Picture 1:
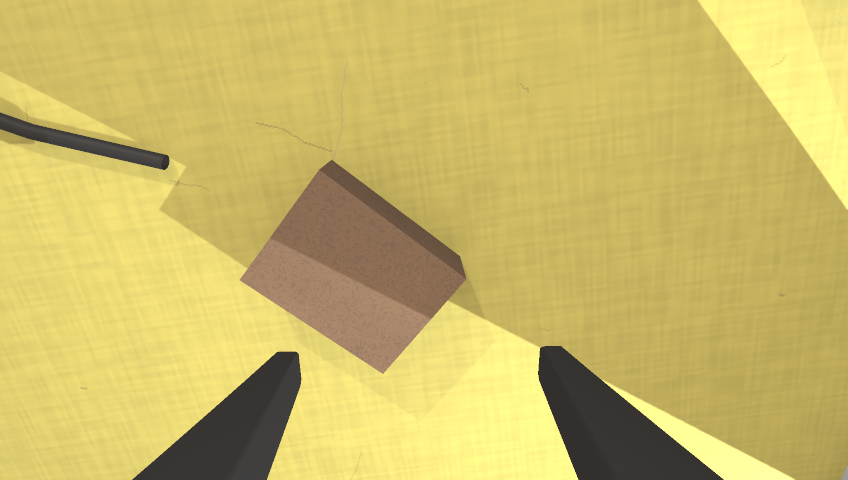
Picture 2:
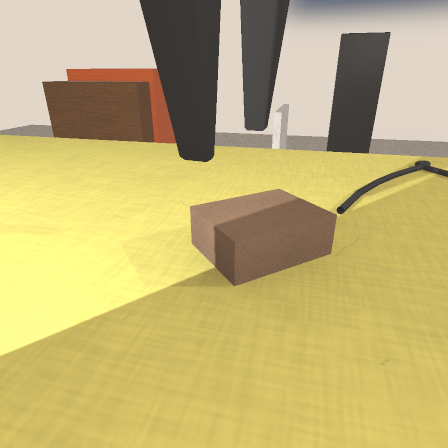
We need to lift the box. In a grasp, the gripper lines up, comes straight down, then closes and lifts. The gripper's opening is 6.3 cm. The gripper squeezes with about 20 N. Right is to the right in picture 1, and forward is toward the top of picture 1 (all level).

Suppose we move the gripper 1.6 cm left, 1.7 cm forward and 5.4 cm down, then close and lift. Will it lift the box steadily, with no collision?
No

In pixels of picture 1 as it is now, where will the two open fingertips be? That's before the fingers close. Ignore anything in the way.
[289, 242] and [462, 239]

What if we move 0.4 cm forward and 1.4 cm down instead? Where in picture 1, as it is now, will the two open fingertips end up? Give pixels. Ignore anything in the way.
[310, 325] and [527, 320]

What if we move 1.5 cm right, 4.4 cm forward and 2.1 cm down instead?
[360, 185] and [585, 181]

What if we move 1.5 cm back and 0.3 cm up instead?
[302, 420] and [537, 415]
